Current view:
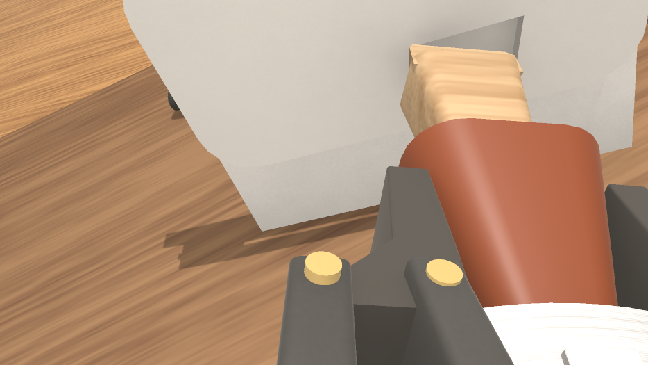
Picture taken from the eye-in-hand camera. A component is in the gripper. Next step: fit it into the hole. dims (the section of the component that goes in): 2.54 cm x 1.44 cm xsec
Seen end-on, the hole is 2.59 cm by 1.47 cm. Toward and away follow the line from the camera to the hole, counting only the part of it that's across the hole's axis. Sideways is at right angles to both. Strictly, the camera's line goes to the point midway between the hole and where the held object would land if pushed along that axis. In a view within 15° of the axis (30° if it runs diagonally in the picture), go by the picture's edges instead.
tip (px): (452, 70)
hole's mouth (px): (472, 56)
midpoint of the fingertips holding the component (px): (504, 223)
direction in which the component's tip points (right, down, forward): [-0.04, -0.70, 0.72]
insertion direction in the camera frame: [-0.01, -0.67, 0.74]
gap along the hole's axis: 2.9 mm
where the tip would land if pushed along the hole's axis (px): (449, 64)

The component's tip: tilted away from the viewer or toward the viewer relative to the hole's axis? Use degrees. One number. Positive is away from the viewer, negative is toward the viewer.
-2

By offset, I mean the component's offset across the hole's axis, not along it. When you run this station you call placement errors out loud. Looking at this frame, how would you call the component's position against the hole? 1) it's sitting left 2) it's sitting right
1

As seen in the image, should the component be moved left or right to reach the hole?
Right

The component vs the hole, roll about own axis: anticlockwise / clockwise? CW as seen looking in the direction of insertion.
clockwise

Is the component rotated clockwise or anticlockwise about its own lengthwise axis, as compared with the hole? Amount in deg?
clockwise, 25°
